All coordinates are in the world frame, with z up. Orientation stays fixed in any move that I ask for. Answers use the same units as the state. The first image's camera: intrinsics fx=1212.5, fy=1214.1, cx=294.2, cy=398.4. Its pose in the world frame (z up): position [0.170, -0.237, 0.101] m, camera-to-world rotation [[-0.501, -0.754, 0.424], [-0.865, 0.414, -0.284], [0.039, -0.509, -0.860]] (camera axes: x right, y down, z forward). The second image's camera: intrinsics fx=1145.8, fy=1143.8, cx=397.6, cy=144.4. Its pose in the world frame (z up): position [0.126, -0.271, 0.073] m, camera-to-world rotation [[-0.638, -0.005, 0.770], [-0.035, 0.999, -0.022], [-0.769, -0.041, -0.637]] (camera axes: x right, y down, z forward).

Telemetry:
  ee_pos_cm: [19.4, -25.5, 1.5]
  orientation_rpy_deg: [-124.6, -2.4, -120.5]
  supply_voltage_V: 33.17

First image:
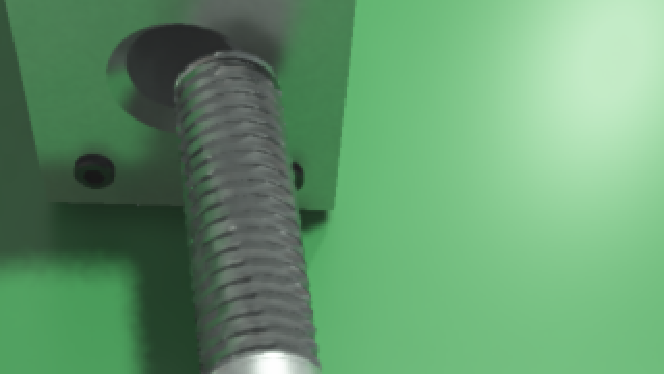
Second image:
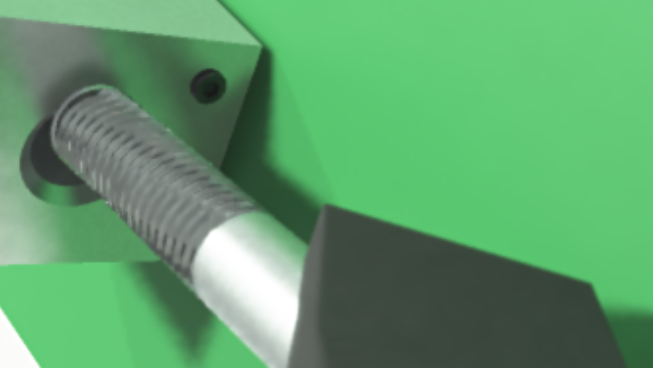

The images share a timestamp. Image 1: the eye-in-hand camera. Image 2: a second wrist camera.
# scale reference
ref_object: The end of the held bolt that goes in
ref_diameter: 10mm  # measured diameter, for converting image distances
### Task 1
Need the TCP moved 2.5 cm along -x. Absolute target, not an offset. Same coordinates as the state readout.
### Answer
[16.9, -25.5, 1.5]

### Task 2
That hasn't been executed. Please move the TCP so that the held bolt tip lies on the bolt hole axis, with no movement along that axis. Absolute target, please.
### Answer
[19.6, -25.1, 1.5]
